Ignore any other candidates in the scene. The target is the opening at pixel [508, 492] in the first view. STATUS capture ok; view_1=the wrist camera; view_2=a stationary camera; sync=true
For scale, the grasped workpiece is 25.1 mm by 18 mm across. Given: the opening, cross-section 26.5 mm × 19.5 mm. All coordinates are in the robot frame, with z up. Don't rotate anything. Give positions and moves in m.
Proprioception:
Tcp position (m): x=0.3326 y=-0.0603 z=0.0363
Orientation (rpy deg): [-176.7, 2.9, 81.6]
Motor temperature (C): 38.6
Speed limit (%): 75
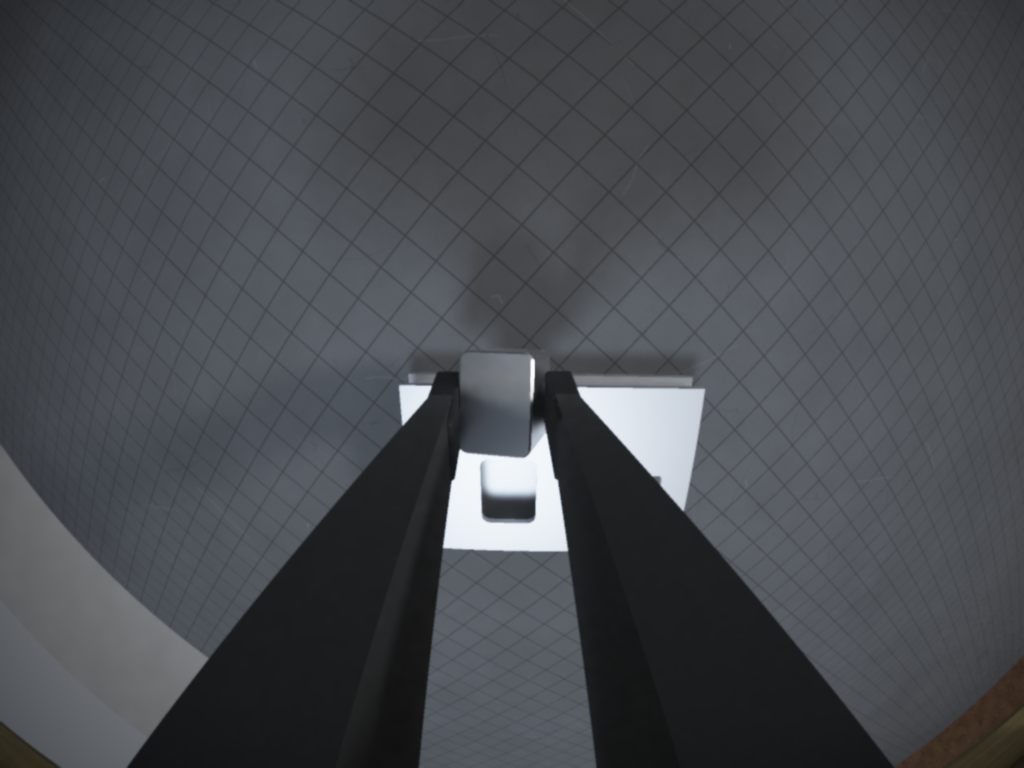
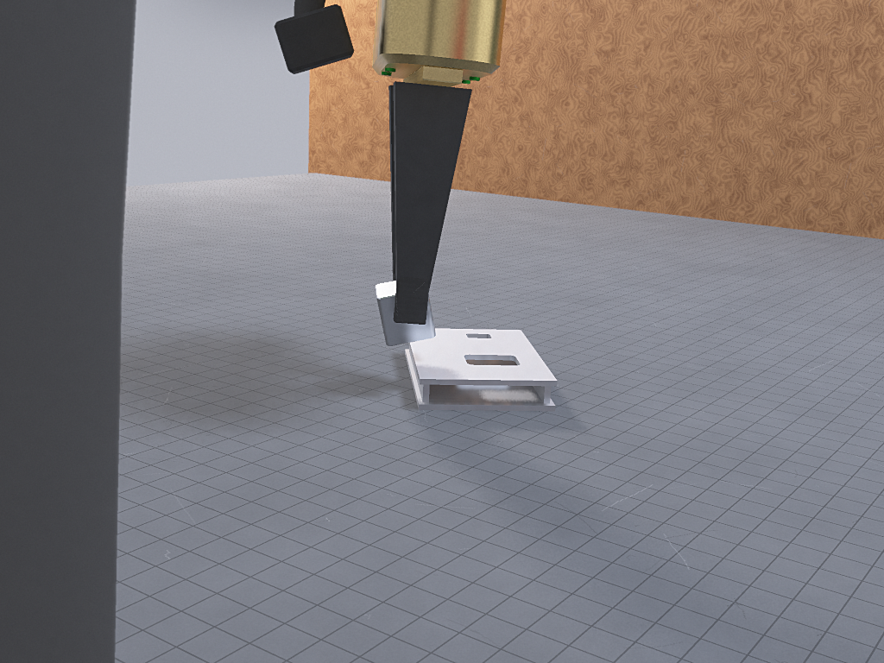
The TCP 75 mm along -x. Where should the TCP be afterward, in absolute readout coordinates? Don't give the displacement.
x=0.2576 y=-0.0603 z=0.0363
